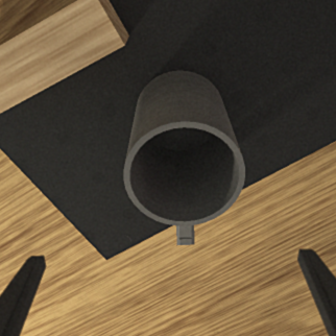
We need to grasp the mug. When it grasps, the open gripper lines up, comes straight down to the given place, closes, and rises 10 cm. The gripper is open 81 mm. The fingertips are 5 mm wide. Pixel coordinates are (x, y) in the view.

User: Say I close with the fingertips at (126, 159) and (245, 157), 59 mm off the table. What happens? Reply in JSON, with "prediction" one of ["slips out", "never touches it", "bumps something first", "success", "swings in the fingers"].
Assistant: {"prediction": "success"}
